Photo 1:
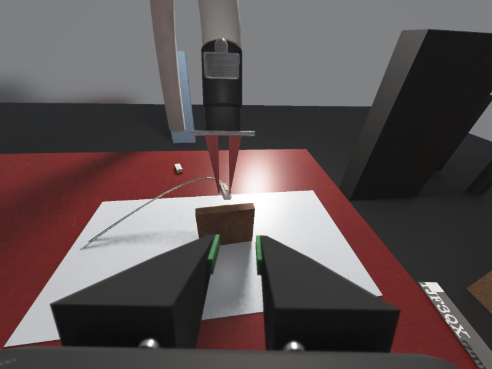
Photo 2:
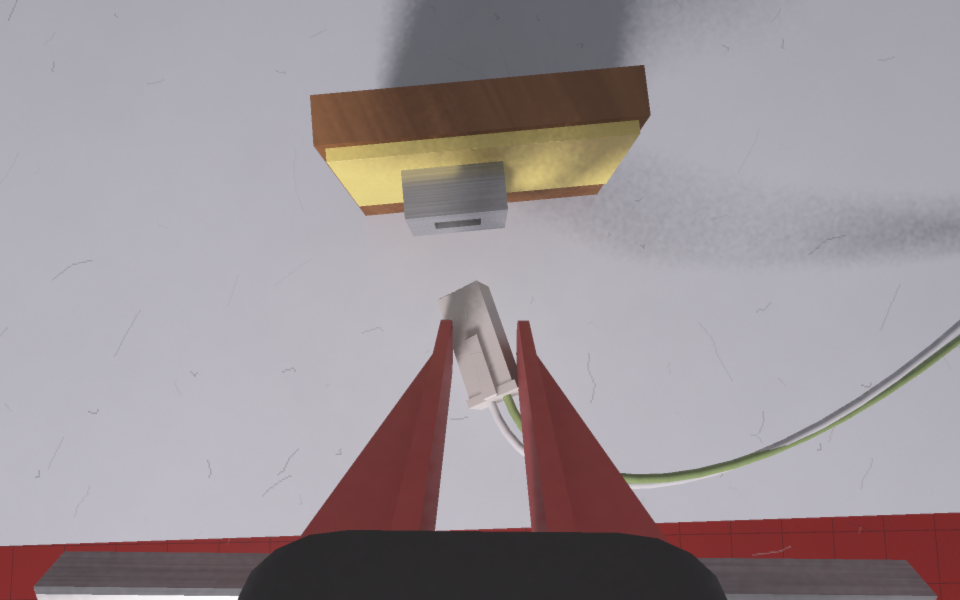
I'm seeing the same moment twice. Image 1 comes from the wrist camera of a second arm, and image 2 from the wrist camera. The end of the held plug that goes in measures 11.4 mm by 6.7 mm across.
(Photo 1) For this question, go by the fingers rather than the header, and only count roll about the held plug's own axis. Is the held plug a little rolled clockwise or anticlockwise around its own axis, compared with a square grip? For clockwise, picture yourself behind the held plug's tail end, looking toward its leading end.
anticlockwise
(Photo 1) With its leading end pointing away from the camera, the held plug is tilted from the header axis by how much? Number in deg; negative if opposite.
16
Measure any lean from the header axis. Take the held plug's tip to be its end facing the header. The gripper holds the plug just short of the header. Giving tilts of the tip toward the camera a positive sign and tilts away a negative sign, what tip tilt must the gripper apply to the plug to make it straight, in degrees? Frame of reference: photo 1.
+16°
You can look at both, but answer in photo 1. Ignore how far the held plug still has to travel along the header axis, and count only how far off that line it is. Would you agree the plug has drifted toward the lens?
Yes
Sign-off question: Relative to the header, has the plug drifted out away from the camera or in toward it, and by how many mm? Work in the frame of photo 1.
In toward the camera, 5 mm
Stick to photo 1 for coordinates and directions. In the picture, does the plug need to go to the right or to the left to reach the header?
It needs to go to the left.
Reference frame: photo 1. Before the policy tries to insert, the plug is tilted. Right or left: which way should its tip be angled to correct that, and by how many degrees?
Left, 11 degrees
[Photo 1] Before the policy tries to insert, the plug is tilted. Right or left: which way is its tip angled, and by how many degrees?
Right, 11 degrees
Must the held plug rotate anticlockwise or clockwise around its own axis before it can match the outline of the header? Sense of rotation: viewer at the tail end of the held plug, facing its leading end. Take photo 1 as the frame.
clockwise
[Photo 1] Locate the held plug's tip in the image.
(228, 198)
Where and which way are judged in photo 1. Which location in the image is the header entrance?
(229, 209)
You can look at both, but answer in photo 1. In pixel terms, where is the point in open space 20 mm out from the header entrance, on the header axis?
(227, 200)
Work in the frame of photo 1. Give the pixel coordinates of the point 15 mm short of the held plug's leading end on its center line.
(224, 191)
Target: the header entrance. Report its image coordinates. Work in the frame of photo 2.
(457, 223)
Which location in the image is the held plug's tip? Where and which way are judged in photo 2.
(462, 292)
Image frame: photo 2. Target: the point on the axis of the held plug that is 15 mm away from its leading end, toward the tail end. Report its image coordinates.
(481, 348)
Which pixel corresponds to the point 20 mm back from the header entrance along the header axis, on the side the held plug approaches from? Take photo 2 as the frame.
(465, 300)
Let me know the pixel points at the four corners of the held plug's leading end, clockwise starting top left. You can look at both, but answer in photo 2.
(437, 299), (476, 279), (488, 285), (449, 304)
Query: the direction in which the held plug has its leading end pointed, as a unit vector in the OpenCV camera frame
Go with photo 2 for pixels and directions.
[-0.31, -0.89, 0.34]
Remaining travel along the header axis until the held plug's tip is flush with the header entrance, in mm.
19 mm
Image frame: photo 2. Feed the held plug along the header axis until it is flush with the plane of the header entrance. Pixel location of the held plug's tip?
(456, 219)
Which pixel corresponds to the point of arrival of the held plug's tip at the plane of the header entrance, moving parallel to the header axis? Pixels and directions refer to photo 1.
(229, 206)
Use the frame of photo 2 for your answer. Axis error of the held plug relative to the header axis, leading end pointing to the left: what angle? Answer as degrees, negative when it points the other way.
12
